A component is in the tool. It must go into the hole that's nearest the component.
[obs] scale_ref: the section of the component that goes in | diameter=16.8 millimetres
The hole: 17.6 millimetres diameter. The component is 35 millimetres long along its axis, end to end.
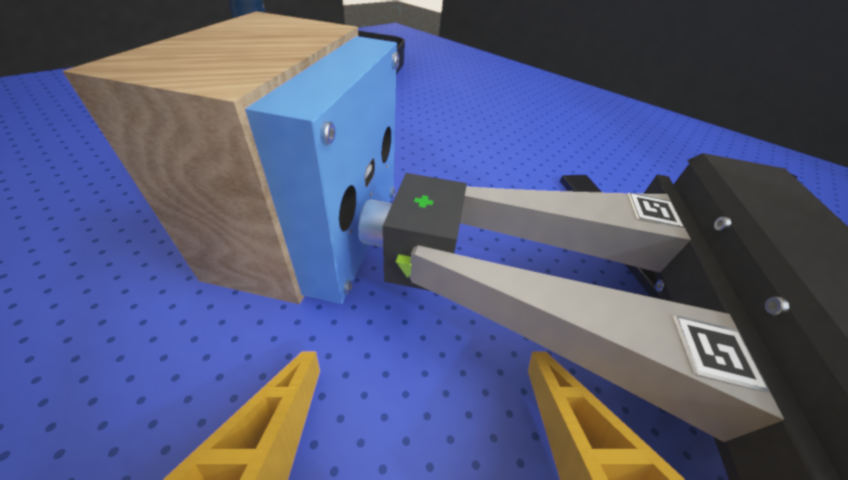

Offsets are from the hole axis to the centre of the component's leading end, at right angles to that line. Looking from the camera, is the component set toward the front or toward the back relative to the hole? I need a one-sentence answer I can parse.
It is set toward the back.

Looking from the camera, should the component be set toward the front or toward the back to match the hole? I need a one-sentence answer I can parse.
It should be set toward the front.

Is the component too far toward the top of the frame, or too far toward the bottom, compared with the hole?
Too far toward the bottom
